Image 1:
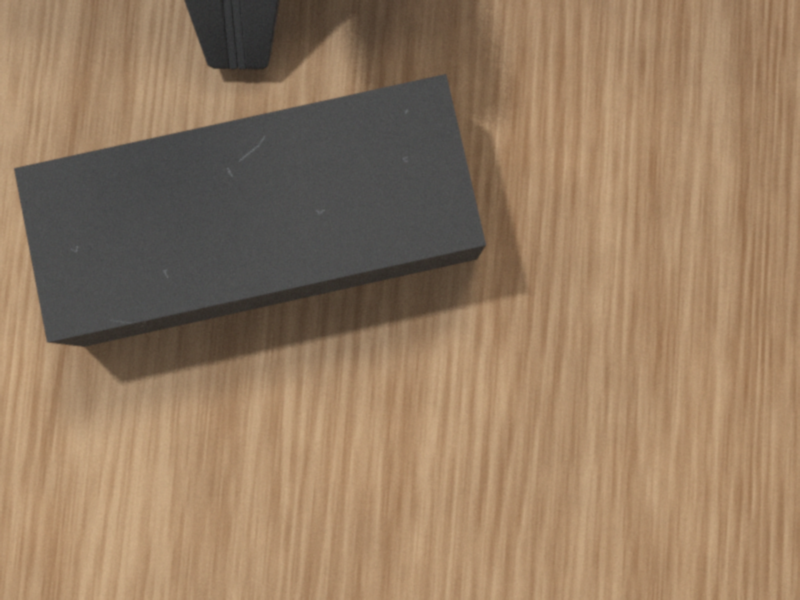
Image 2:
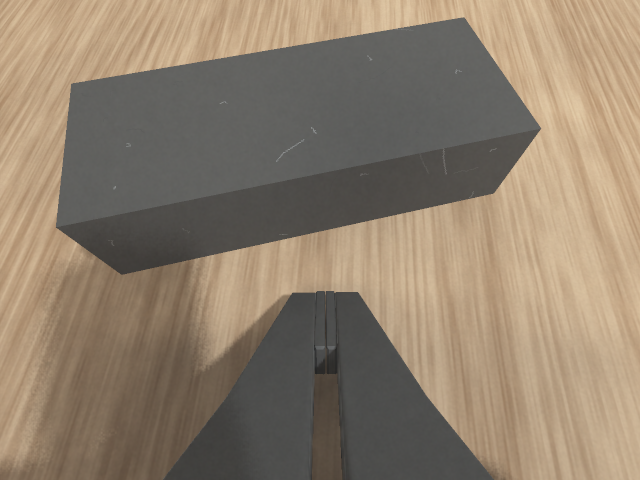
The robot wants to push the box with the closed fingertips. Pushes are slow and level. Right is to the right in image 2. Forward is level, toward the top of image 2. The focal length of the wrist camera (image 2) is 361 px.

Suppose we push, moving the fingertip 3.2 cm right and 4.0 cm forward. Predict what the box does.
It slides, and turns counterclockwise by about 10° (seen from above).

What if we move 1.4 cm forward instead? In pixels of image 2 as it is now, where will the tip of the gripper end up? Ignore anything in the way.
[325, 255]

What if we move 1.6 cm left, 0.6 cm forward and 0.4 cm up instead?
[264, 274]

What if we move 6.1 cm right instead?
[555, 301]

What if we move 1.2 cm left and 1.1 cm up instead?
[275, 289]
